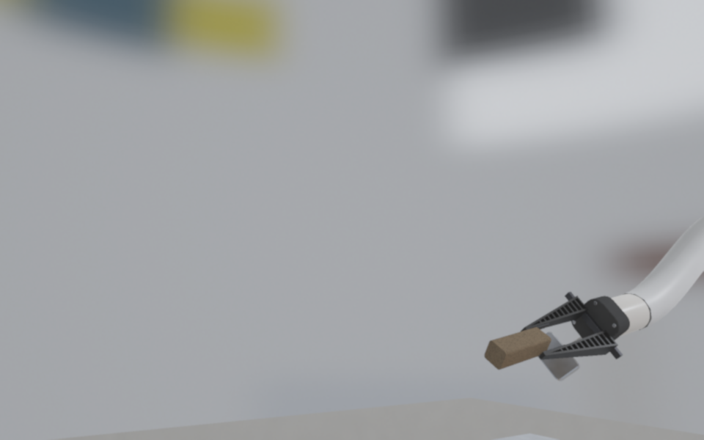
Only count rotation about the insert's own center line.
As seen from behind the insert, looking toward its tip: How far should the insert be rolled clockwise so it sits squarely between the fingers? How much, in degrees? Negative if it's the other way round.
-20
